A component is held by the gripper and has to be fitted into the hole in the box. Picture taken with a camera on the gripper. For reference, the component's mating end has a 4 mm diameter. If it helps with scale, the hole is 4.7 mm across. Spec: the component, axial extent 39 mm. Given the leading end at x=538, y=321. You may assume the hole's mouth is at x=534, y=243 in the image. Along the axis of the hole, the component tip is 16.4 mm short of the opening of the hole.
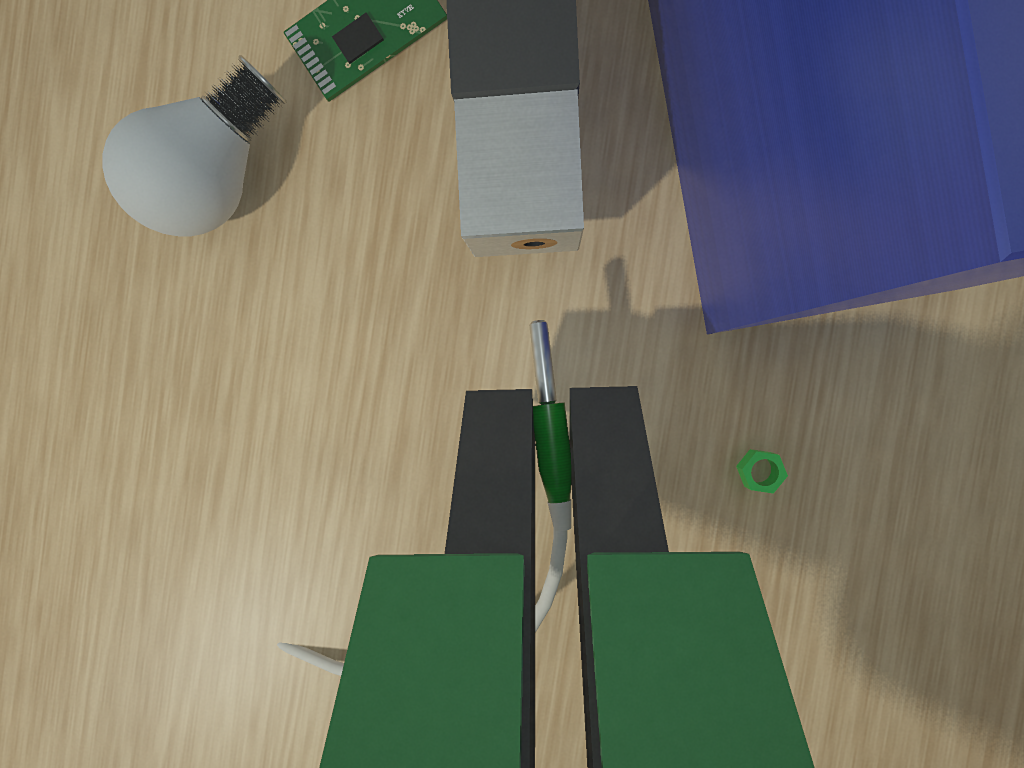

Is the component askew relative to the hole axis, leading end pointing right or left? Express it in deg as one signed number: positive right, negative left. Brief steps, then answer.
Leading end at x=538, y=321
30 mm back along its center line: x=554, y=460
If it were straight, that would be at x=544, y=460
The difference has a component of 9.7 px right
At about 4.66 px/mm, that's 9.7 / 4.66 = 2.1 mm
Its back end leans asin(2.1 / 30) = 4° that way, so its leading end points left
=> -4

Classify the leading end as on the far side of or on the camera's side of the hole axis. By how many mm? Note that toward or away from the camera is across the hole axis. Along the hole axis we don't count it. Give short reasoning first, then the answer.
Leading end at x=538, y=321, hole at x=534, y=243
Gap along the axis ≈ 16.4 mm
Pushed straight in, it lands at x=534, y=244
Its miss has a component of 0.7 px away from the camera
Scale that way ≈ 1.03 px/mm
Offset = 0.7 / 1.03 = 0.7 mm
=> 0.7 mm to the far side

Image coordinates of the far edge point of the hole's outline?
x=534, y=246

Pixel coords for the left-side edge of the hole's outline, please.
x=523, y=244

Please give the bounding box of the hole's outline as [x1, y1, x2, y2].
[523, 241, 545, 246]

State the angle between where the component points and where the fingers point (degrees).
47

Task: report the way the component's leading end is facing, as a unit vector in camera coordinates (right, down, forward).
[-0.12, -0.99, 0.03]

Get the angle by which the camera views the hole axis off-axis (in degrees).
78

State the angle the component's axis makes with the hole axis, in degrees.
5
